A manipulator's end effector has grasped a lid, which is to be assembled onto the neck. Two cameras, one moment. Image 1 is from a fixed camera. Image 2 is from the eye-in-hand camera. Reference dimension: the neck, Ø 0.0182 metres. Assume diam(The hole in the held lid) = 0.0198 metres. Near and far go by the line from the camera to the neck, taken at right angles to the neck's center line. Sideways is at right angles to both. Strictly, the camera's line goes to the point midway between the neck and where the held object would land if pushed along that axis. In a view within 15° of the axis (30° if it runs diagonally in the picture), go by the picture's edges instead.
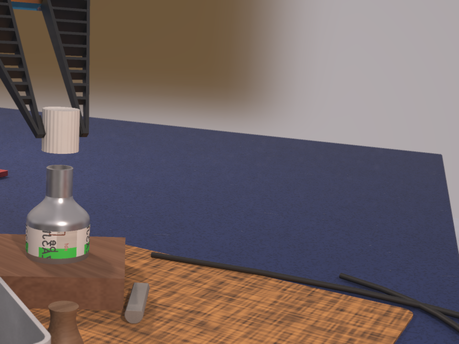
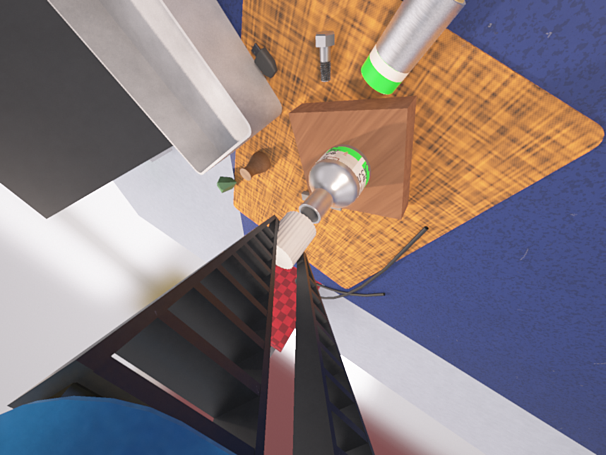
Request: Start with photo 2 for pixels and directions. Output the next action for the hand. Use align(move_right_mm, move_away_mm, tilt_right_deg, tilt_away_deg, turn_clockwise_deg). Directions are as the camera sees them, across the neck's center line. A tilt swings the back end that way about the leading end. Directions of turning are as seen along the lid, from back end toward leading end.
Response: align(0.1, 0.0, 0, 0, 0)
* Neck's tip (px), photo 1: (59, 167)
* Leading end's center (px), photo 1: (60, 150)
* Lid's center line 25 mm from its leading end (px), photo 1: (61, 114)
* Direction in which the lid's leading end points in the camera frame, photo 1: [-0.07, 0.98, 0.19]
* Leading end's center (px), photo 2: (300, 225)
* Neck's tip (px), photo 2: (309, 214)
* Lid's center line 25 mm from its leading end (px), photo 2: (279, 251)
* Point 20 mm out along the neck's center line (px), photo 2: (294, 233)
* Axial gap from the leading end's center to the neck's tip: 1.2 cm
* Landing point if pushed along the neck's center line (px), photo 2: (309, 214)
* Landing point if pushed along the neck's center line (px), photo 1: (59, 167)
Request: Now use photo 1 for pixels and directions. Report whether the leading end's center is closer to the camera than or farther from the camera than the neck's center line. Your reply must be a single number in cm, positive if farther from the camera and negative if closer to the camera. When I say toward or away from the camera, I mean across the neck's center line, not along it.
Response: 0.0
